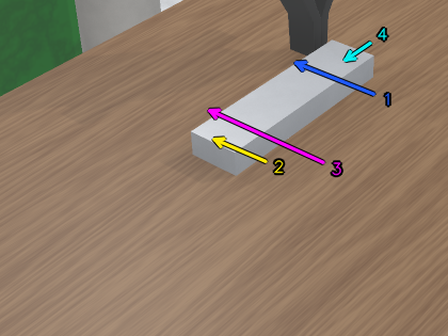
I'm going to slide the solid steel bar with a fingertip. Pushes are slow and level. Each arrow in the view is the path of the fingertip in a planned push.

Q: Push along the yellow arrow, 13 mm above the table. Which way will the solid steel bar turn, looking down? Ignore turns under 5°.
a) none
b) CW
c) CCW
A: b
